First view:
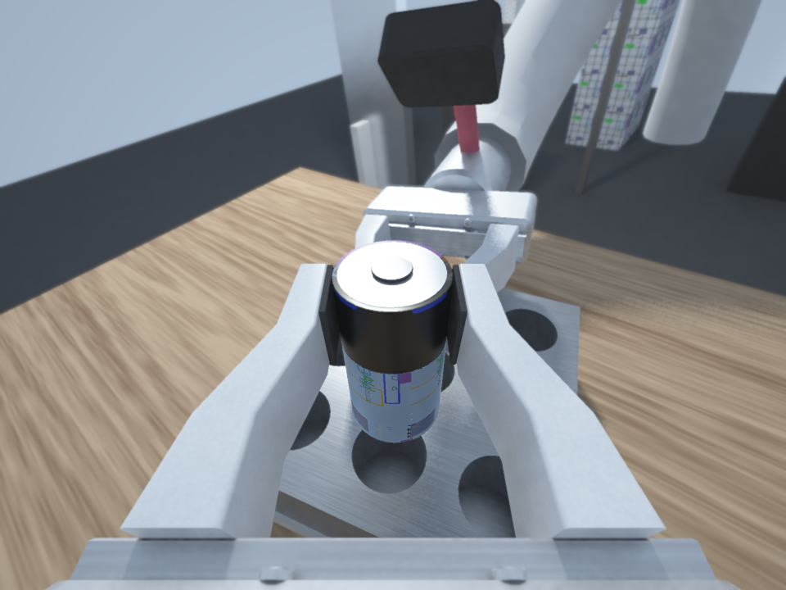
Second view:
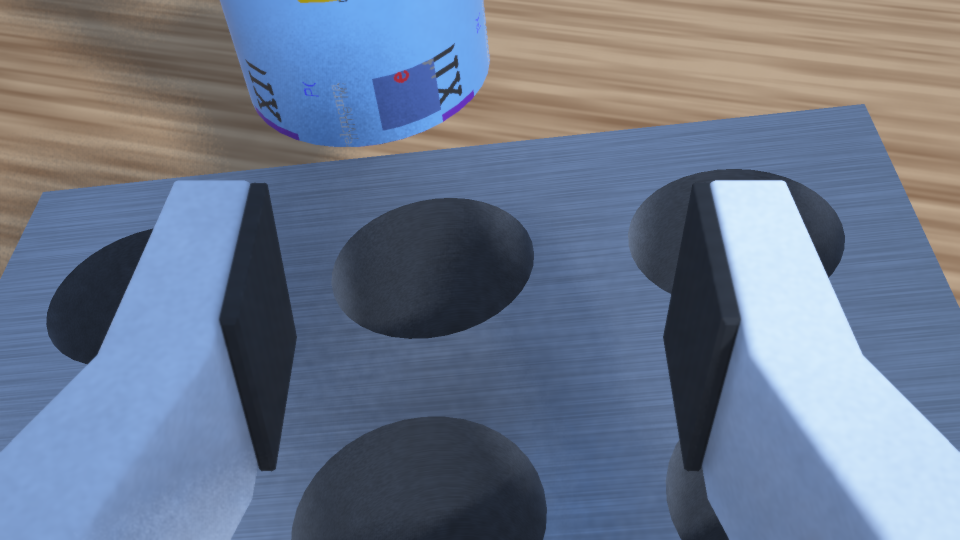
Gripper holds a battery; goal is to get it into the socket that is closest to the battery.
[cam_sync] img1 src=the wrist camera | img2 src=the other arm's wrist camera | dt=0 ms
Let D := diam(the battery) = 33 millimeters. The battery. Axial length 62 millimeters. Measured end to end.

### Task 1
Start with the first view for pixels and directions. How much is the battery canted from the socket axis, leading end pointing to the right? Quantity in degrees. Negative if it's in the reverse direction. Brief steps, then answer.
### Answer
Leading end at (395, 401)
50 mm back along its center line: (392, 301)
If it were straight, that would be at (395, 309)
The difference has a component of 2.1 px to the left
At about 3.47 px/mm, that's 2.1 / 3.47 = 0.6 mm
Its rear end leans asin(0.6 / 50) = 1° that way, so its leading end points to the right
Final answer: +1
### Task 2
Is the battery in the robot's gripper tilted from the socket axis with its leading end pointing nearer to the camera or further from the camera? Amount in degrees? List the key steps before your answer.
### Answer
If it were straight, the battery would be seen about 30° from end-on
It's seen about 34° from end-on
Its rear end leans 34 - 30 = 4° further from the camera, so its leading end points nearer to the camera
Final answer: 4° nearer
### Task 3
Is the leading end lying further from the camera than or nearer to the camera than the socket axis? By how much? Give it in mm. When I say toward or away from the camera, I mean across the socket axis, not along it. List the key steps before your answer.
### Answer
The first view: leading end at (395, 401), socket at (389, 452)
The second view: leading end at (370, 71), socket at (432, 263)
Let g be the gap along the axis, d the offset away from the first view's camera, and s the offset to the right in the first view
s ≈ 3.0 mm
In the first view it looks 17.6 mm out along the axis: 0.39 g + 0.92 d - 0.02 s = 17.6
In the second view it looks 27.5 mm out along the axis: 0.75 g - 0.65 d - 0.14 s = 27.5
Solving: g = 39.4 mm, d = 2.5 mm
Final answer: 2.5 mm further
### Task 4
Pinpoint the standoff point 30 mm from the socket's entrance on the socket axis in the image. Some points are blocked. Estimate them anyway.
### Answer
(388, 420)
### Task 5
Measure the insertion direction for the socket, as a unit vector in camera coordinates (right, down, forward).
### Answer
[0.01, 0.73, 0.69]
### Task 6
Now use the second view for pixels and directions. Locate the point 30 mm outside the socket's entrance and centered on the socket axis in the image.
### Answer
(398, 112)
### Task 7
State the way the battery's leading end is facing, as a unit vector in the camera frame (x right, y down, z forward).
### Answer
[0.10, 0.69, 0.72]
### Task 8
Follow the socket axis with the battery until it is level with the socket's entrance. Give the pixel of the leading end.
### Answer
(419, 278)
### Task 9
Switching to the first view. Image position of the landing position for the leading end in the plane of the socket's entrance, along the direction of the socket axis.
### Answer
(395, 447)
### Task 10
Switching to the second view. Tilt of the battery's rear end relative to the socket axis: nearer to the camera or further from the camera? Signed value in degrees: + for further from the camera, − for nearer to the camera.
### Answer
-4
